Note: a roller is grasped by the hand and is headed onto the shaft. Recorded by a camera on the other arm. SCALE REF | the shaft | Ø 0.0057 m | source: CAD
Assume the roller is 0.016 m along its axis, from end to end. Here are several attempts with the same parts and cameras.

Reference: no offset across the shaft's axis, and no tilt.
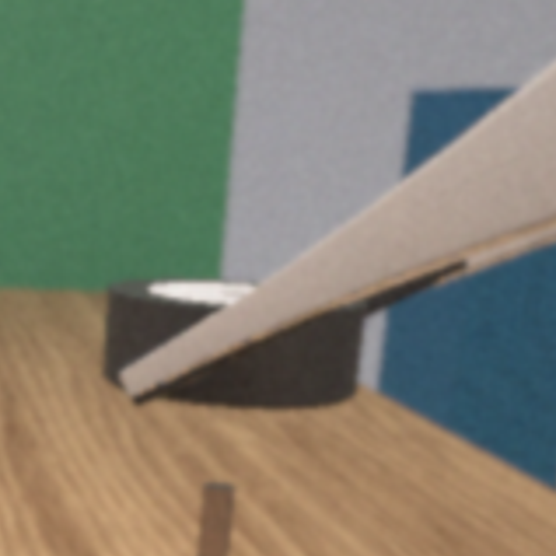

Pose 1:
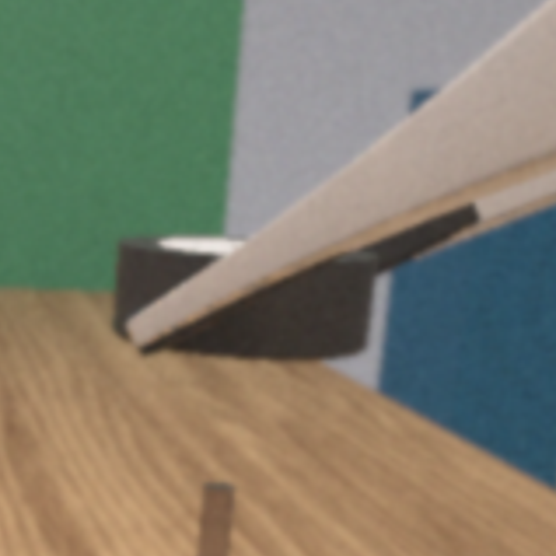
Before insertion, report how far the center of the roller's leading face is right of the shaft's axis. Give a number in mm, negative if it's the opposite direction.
1.1
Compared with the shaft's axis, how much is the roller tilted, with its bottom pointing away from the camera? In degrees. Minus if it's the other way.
0.0

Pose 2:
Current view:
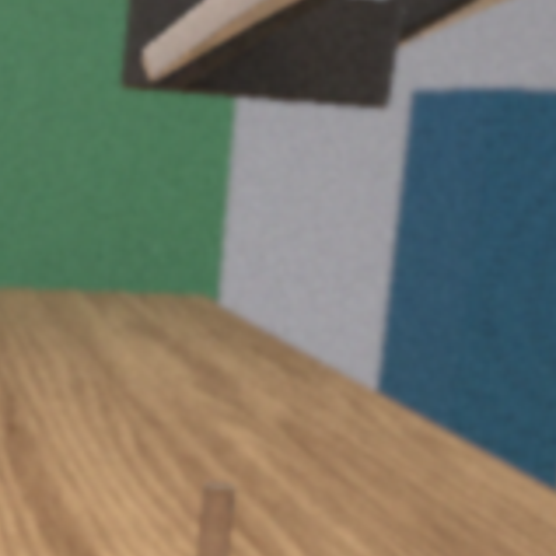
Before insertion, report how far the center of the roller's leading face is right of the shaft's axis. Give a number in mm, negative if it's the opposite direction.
-0.1
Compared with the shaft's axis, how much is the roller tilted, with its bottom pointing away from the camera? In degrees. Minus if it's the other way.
1.1

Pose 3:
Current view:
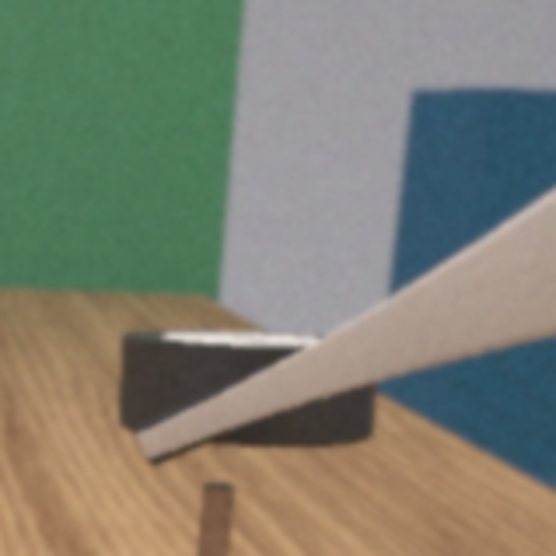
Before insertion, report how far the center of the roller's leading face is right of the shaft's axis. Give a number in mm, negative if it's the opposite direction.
3.4
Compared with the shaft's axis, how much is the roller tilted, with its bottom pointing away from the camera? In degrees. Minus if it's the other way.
-4.5

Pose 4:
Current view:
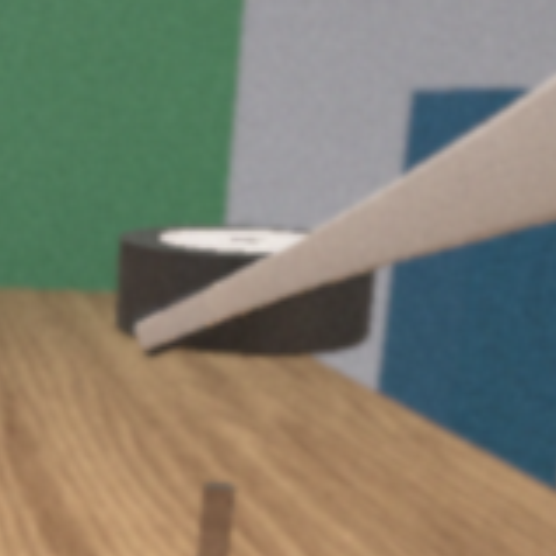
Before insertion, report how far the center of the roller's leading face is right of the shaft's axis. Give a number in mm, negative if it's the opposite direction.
1.4
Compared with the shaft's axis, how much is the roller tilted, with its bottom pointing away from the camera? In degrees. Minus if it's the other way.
2.5

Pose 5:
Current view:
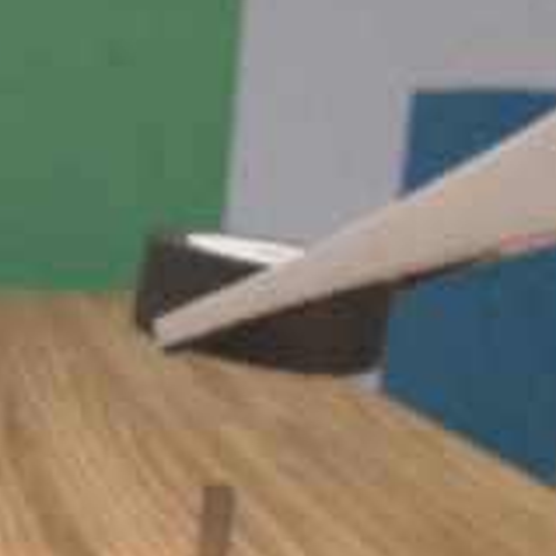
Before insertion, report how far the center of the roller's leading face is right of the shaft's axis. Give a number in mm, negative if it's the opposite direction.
3.7
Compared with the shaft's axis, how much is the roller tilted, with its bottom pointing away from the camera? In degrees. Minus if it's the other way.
2.0

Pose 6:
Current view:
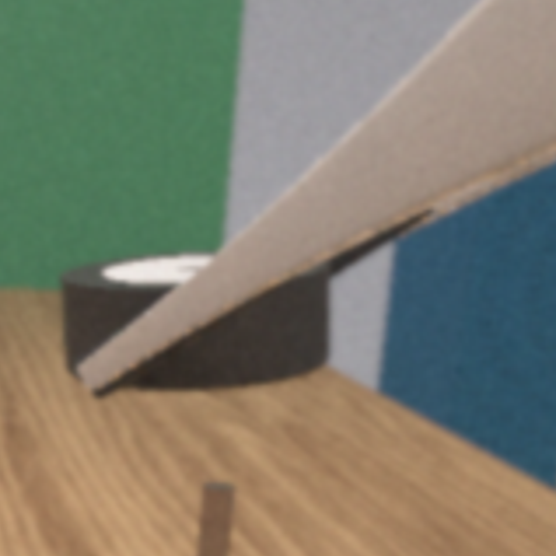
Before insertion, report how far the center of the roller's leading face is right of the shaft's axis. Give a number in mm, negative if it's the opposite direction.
-5.5
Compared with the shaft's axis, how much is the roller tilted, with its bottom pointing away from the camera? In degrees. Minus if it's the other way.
2.4

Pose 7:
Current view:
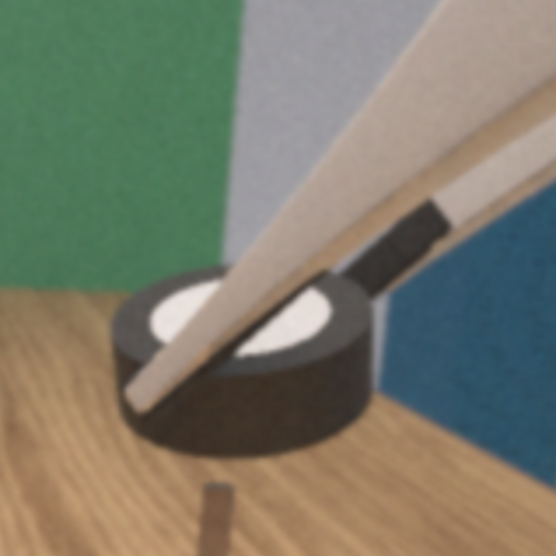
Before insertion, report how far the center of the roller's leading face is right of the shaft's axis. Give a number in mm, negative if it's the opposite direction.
2.9
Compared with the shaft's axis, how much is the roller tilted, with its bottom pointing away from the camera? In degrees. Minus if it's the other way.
18.2
